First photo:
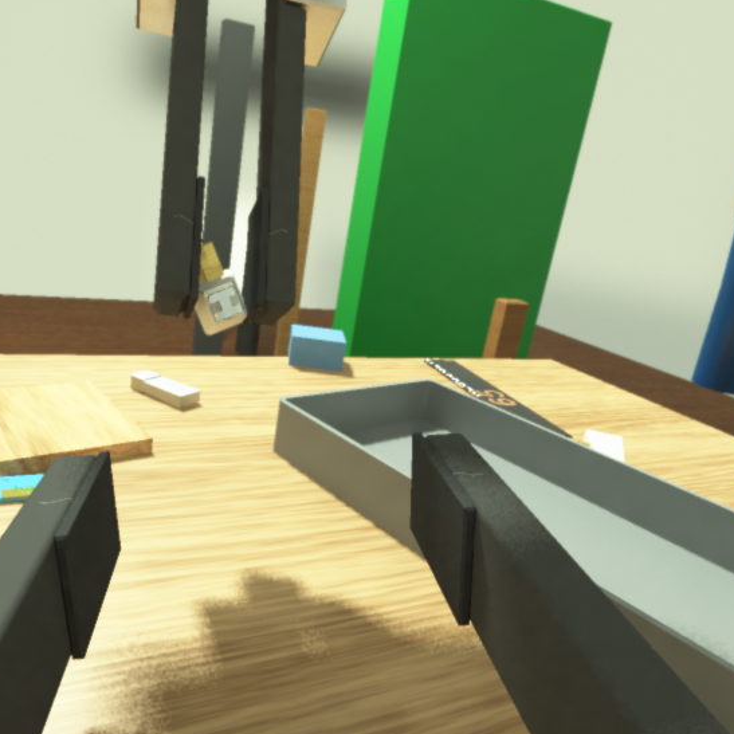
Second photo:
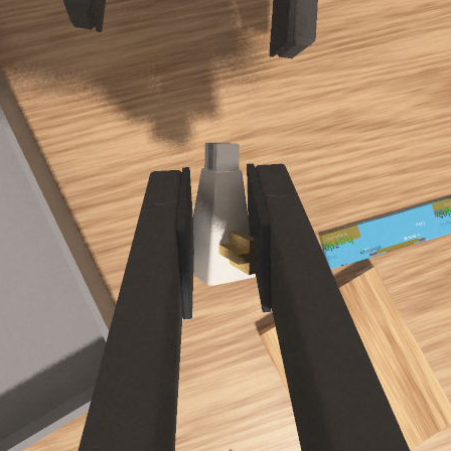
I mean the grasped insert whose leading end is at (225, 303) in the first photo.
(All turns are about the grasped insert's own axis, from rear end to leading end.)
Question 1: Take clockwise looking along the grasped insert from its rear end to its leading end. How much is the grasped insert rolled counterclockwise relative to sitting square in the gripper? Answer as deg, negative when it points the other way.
-27

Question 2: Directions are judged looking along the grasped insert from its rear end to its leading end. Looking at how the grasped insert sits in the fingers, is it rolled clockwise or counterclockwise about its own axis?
Clockwise
